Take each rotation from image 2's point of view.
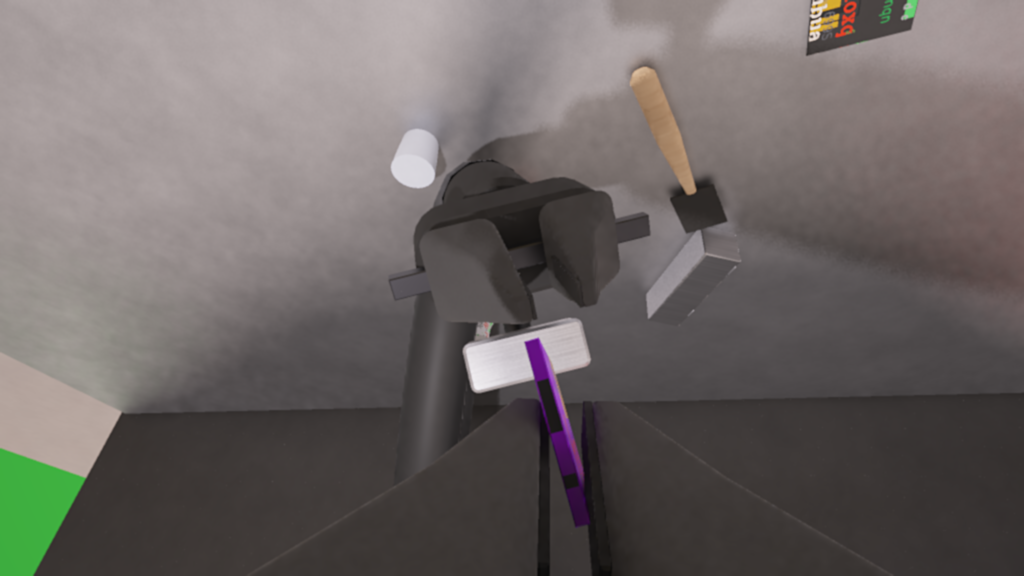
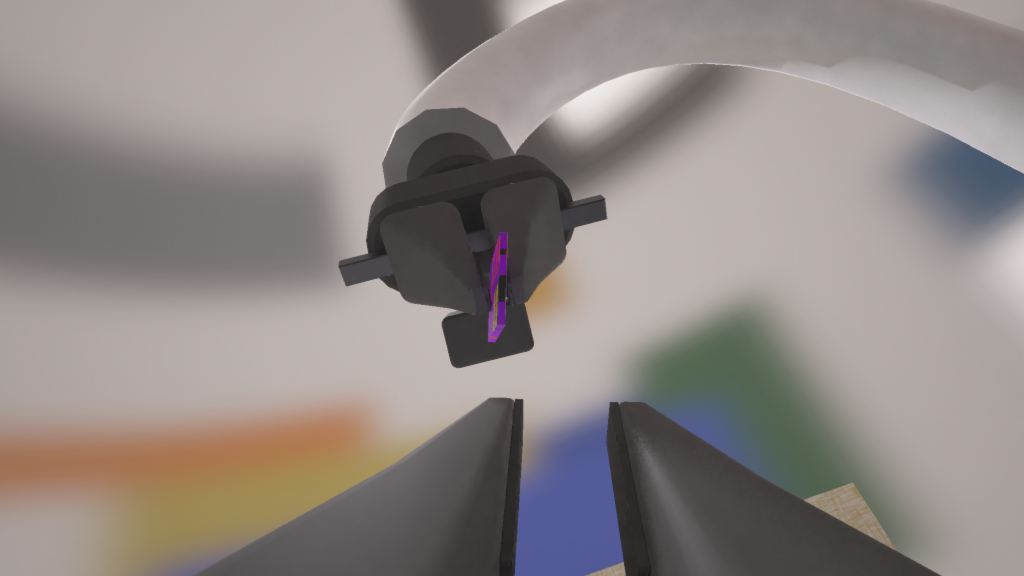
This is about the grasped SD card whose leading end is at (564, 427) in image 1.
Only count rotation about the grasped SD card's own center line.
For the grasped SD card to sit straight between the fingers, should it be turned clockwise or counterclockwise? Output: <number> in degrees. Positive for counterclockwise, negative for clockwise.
17

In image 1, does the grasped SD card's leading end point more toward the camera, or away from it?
Away

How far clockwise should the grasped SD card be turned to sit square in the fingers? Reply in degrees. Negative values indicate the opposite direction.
-17
